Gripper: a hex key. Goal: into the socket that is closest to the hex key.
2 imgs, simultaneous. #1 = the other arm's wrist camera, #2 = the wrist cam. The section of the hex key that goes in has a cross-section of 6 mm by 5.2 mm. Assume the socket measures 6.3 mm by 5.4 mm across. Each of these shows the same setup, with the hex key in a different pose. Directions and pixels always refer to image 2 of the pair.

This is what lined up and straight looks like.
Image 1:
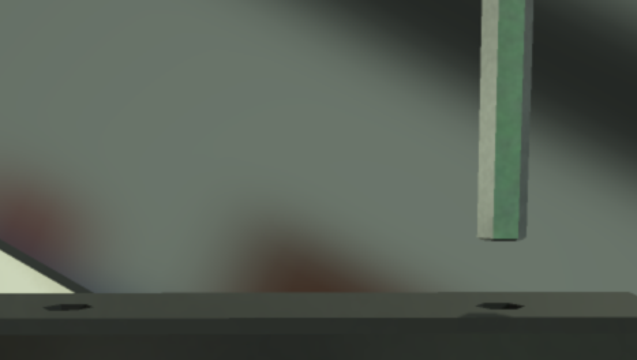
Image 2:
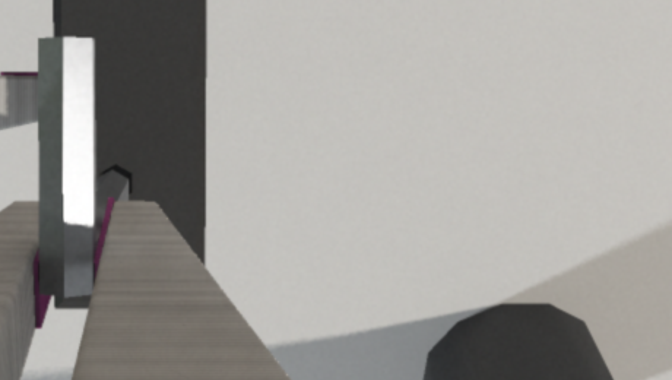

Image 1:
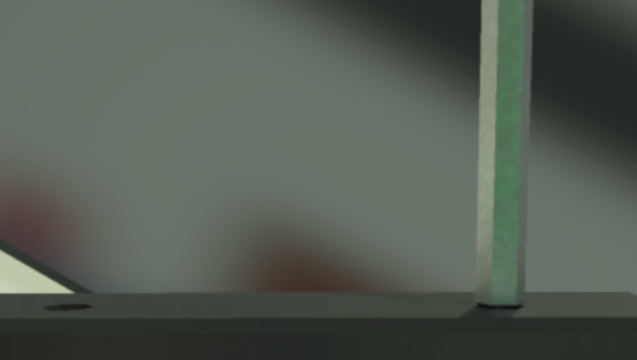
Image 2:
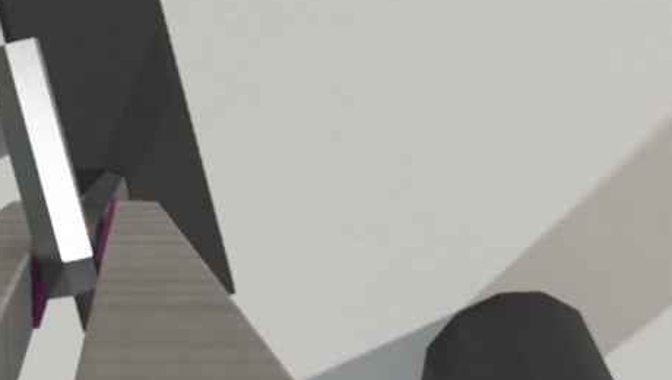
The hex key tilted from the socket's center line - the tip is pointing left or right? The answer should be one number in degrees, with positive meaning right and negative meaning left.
-0.3
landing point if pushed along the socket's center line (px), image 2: (110, 188)
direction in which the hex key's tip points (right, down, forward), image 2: [-0.01, -0.07, 1.00]

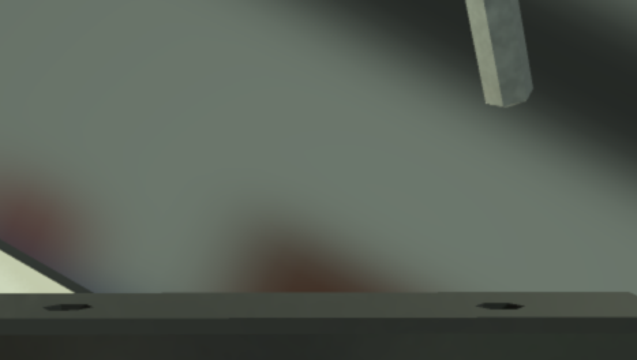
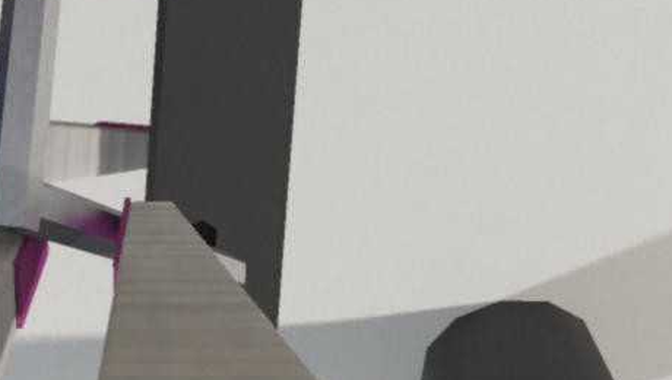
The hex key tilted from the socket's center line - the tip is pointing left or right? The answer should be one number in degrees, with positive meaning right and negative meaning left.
22.8
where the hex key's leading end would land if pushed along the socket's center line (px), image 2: (224, 246)
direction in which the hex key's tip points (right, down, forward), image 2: [0.39, 0.23, 0.89]
